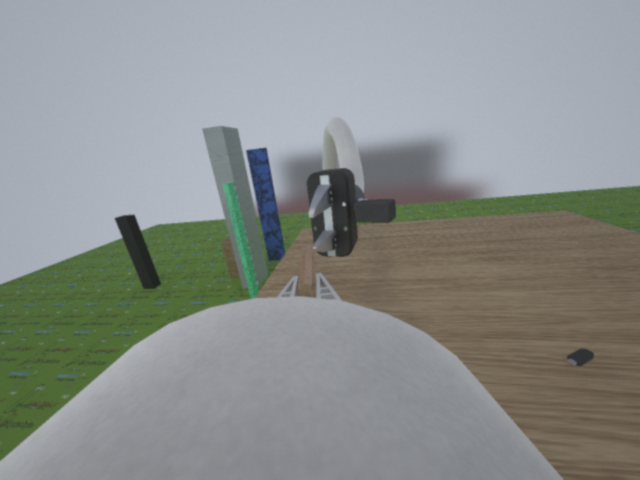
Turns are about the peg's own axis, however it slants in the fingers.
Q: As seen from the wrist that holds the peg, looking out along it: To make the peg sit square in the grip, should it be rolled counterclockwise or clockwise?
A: counterclockwise

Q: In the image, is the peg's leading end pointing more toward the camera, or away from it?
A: away
